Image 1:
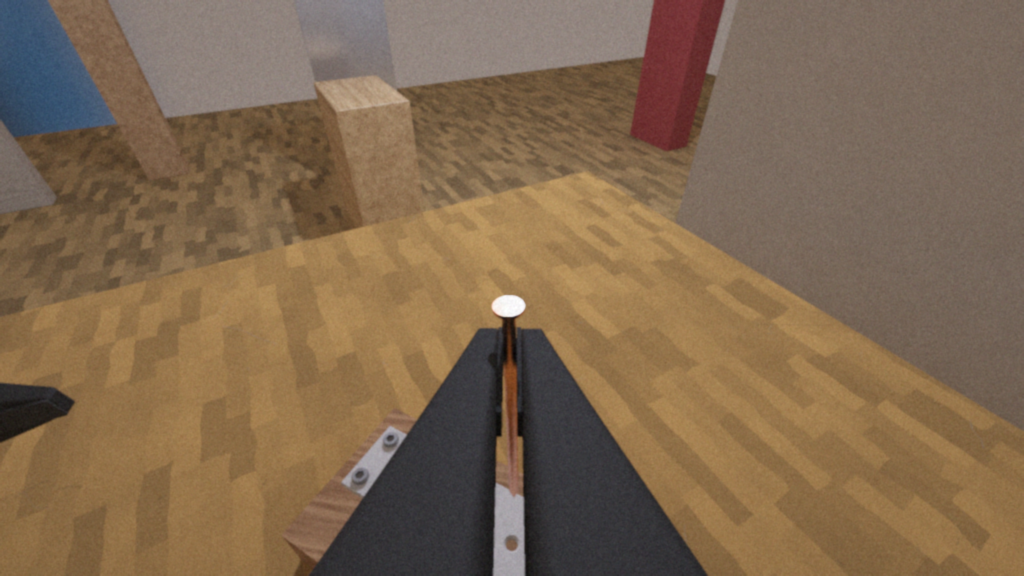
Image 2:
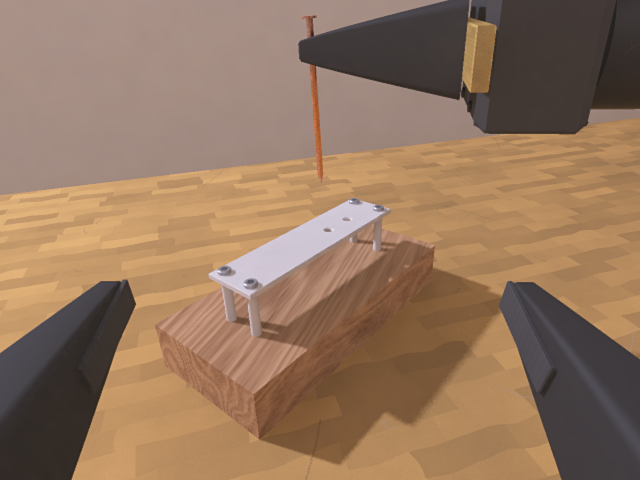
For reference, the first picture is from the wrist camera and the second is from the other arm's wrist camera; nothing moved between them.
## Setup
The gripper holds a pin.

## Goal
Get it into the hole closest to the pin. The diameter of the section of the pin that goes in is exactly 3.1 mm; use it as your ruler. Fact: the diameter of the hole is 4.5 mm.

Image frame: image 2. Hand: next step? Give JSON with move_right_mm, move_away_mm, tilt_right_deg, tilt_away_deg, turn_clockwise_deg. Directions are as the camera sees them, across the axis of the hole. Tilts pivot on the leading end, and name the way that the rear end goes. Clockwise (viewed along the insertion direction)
{"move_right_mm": 3.5, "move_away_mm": -1.3, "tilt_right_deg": 2, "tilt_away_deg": 1, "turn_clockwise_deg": 0}
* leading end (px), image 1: (514, 496)
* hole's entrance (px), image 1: (511, 543)
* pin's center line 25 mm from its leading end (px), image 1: (512, 452)
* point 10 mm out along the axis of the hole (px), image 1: (511, 531)
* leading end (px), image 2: (321, 182)
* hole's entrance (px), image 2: (328, 229)
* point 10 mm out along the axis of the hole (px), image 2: (328, 213)
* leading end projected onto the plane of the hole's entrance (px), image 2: (322, 228)
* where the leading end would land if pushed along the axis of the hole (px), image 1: (513, 532)

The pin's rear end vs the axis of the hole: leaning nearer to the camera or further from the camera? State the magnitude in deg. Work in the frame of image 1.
2° further
